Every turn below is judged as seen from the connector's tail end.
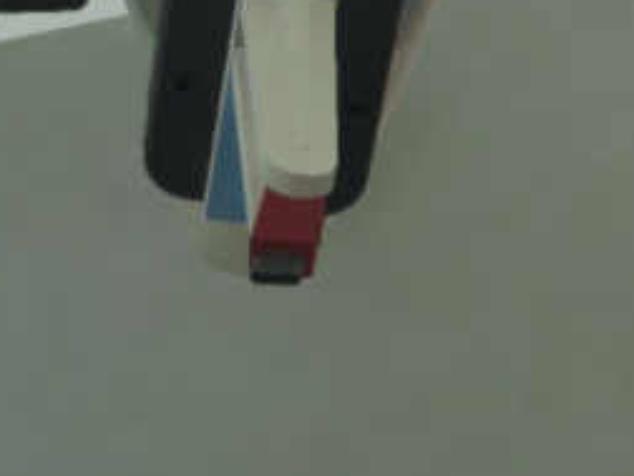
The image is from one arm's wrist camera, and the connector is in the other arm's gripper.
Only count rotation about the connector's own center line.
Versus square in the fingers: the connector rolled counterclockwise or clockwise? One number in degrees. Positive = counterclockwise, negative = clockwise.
-11

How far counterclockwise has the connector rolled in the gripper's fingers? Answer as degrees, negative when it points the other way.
-11
